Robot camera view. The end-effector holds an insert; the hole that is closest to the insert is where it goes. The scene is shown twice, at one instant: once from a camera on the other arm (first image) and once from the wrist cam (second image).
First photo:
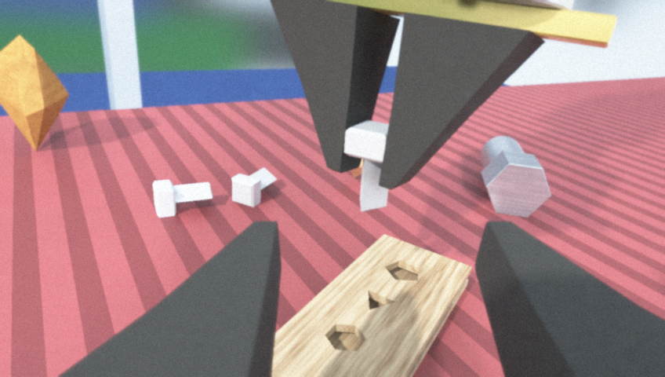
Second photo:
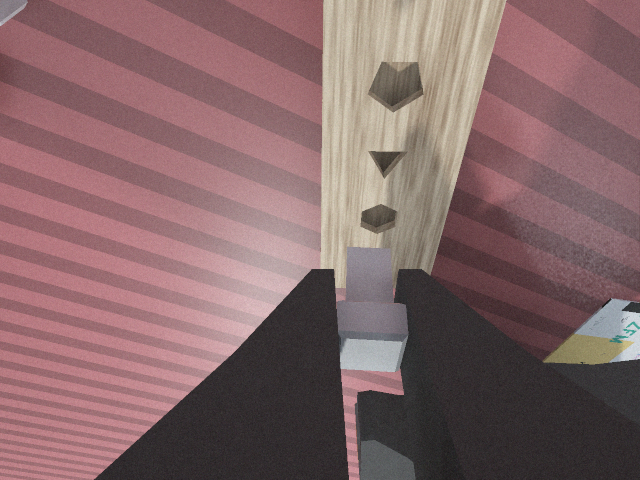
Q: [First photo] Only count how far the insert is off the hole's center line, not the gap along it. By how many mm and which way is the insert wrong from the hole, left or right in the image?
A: 8 mm left
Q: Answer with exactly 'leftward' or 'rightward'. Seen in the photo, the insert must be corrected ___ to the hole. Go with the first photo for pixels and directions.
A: rightward
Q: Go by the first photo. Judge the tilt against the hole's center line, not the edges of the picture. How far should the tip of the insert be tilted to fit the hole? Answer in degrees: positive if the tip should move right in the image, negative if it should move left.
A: -3°
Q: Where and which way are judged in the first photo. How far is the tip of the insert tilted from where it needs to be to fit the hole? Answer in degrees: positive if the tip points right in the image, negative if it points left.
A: +3°
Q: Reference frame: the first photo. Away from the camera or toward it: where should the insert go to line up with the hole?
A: Toward it
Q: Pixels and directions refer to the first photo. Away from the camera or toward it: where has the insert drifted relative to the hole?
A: Away from it
